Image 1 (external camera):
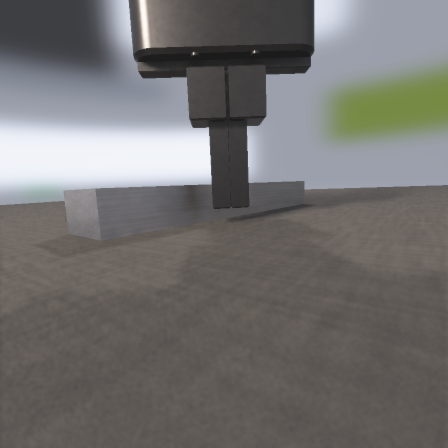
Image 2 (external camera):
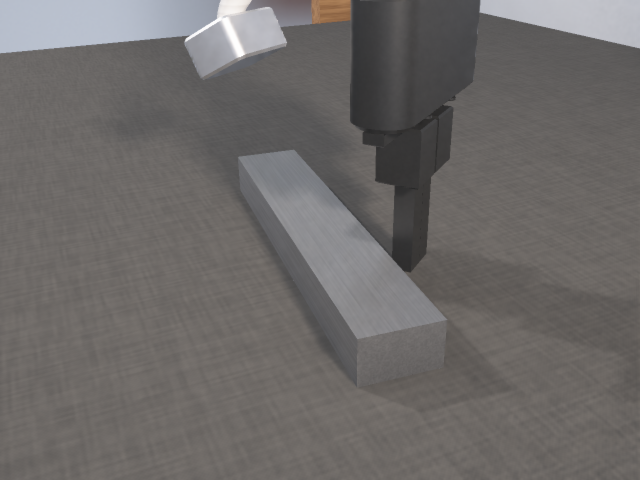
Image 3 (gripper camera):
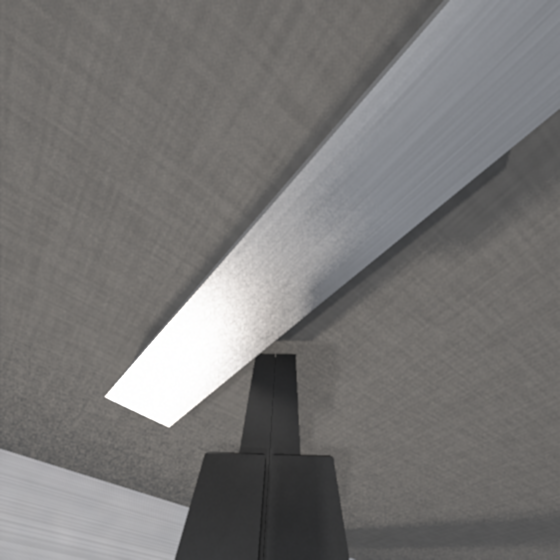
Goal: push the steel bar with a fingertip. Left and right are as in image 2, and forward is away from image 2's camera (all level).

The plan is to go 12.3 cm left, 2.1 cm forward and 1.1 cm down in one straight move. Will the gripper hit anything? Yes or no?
Yes
